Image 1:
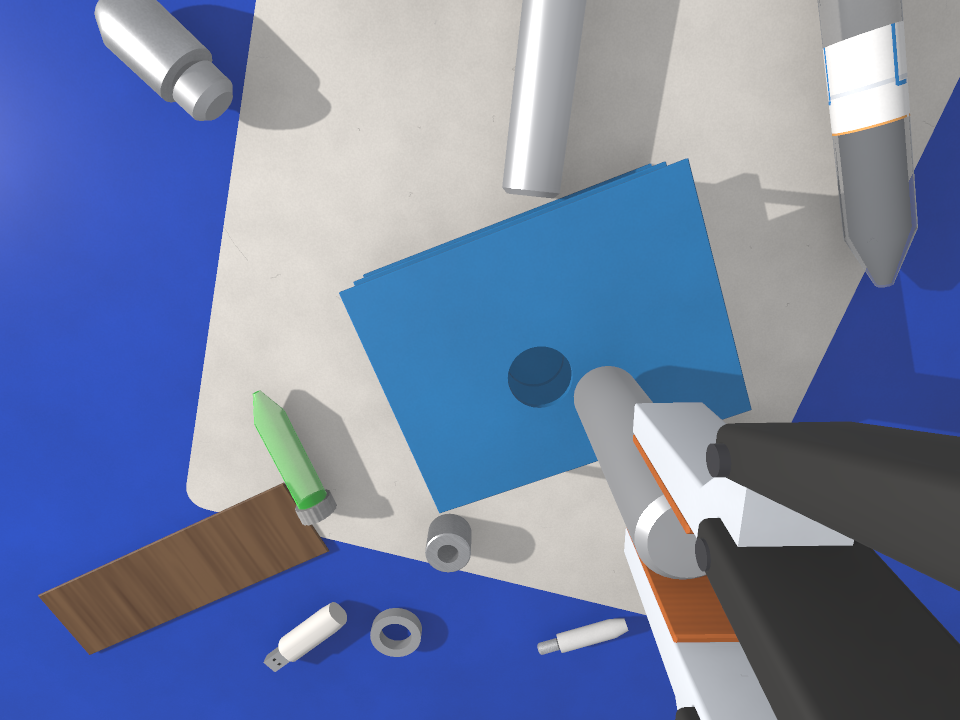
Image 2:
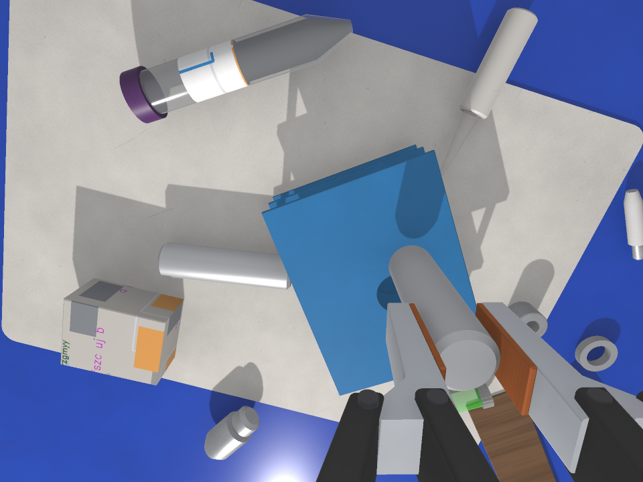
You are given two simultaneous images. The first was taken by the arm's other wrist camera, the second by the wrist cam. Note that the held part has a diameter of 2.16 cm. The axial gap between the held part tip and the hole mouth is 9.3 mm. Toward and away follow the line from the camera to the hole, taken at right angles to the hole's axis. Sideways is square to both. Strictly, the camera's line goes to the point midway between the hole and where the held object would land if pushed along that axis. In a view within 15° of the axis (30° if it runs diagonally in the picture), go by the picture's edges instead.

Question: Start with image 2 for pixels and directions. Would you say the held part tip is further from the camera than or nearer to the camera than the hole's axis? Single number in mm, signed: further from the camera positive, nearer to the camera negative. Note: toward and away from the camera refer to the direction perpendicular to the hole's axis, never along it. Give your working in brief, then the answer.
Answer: Image 2: leading end at (409, 264), hole at (397, 293)
Image 1: leading end at (604, 394), hole at (540, 377)
Let g be the gap along the axis, d the offset away from image 2's camera, and s the offset to the right in image 2
s ≈ 12.0 mm
In image 2 it looks -11.7 mm out along the axis: 0.47 g + 0.88 d - 0.05 s = -11.7
In image 1 it looks 19.0 mm across the axis (right is positive): -0.99 d + 0.15 s = 19.0
Solving: g = 8.9 mm, d = -17.4 mm
Answer: -17.4
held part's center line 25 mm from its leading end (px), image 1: (622, 424)
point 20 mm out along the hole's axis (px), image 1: (546, 398)
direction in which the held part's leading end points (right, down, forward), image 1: [0.00, -0.30, 0.96]
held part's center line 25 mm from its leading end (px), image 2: (421, 285)
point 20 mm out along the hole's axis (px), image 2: (404, 311)
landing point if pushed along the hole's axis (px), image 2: (406, 257)
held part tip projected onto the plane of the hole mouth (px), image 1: (599, 385)
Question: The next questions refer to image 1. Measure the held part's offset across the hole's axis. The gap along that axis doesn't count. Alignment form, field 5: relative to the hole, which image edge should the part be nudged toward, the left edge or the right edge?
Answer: Left edge
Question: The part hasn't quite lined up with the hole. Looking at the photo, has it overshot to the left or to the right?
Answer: It has overshot to the right.
